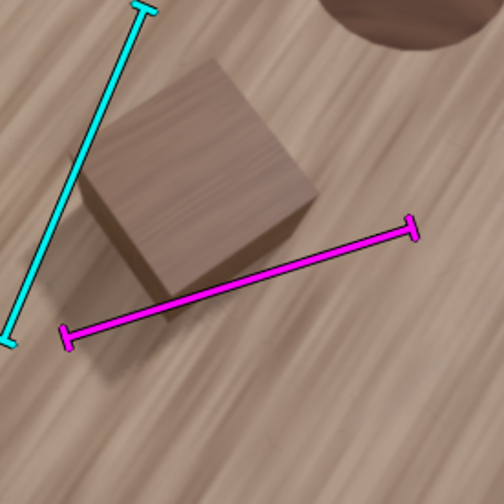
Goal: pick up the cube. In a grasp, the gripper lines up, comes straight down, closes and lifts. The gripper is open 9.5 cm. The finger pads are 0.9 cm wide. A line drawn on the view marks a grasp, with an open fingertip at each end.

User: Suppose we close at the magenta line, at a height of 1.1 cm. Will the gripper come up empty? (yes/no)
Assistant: yes
